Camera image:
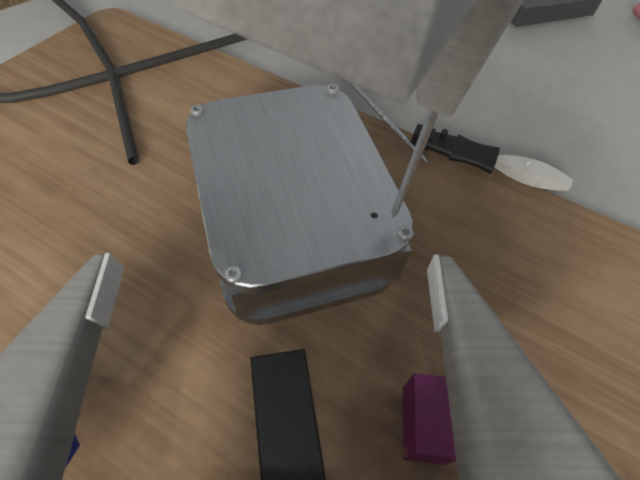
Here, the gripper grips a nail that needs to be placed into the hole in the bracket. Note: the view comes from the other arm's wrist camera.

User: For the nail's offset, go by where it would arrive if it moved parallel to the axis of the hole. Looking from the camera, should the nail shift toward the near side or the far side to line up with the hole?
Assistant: Far side
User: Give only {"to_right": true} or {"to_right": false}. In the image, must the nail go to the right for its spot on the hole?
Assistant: {"to_right": false}
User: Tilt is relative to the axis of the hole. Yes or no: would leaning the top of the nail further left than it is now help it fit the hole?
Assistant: yes
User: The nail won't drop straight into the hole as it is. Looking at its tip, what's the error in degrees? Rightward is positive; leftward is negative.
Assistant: -2°
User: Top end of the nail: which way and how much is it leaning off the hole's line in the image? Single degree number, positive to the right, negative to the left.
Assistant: 2°
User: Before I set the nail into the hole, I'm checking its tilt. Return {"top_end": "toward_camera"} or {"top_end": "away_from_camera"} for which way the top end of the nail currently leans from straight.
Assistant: {"top_end": "toward_camera"}
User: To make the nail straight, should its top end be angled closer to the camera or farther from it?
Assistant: It should be angled farther from the camera.
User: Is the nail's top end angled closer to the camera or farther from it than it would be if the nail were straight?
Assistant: It's angled closer to the camera.
